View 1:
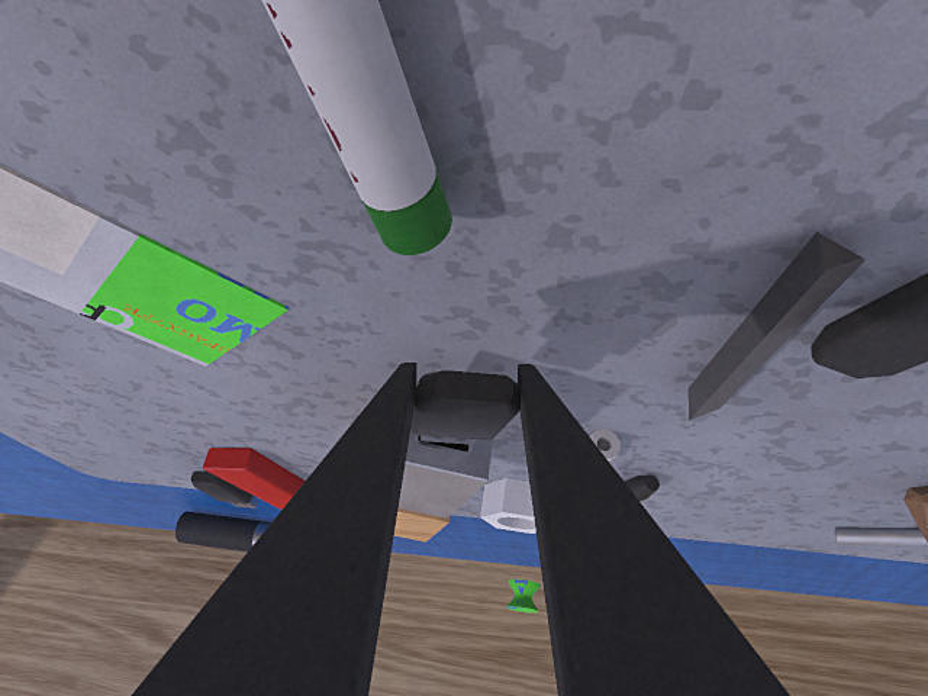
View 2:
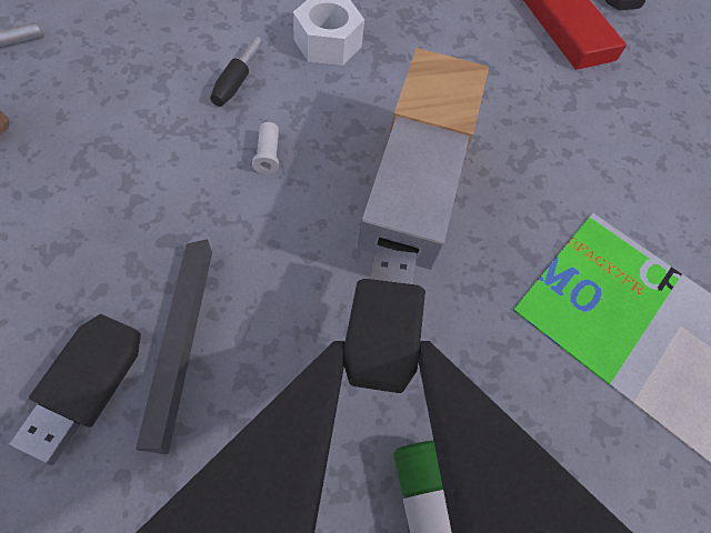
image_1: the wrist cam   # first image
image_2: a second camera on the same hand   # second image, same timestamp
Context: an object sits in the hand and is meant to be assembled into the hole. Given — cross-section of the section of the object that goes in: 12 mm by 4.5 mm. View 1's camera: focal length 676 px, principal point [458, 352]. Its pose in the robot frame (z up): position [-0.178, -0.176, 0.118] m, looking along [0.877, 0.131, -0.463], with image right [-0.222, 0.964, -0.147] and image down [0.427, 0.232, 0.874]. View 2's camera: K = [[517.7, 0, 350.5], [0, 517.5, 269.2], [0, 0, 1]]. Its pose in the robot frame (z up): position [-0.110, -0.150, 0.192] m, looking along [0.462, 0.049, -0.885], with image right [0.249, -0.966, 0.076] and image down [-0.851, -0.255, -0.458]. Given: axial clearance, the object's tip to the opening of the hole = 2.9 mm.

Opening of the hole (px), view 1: [444, 437]
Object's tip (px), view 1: [447, 433]
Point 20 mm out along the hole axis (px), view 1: [466, 407]
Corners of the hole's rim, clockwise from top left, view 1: [421, 421], [470, 433], [468, 452], [417, 440]
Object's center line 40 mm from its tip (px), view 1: [473, 388]
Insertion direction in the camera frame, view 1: [-0.25, 0.42, 0.87]
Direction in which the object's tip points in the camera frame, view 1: [-0.13, 0.31, 0.94]
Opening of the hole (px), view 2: [398, 246]
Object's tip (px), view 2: [395, 254]
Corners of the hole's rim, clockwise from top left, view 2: [378, 236], [419, 248], [416, 256], [377, 245]
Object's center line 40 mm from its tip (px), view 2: [376, 381]
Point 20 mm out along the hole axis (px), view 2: [380, 306]
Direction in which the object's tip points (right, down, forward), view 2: [0.17, -0.79, 0.59]
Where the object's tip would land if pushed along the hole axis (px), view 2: [398, 246]
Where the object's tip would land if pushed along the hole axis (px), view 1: [444, 437]

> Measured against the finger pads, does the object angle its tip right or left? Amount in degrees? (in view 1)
Left, 8°

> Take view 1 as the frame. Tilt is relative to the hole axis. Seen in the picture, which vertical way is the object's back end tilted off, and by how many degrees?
Down, 7°

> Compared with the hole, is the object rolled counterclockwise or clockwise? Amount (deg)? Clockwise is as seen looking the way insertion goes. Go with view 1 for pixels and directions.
Counterclockwise, 8°

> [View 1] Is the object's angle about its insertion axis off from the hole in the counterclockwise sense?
Yes.

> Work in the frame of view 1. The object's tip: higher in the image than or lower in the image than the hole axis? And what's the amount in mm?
0.0 mm

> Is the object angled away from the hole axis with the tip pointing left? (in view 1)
No

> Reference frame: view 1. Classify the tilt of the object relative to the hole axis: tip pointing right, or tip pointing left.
Right
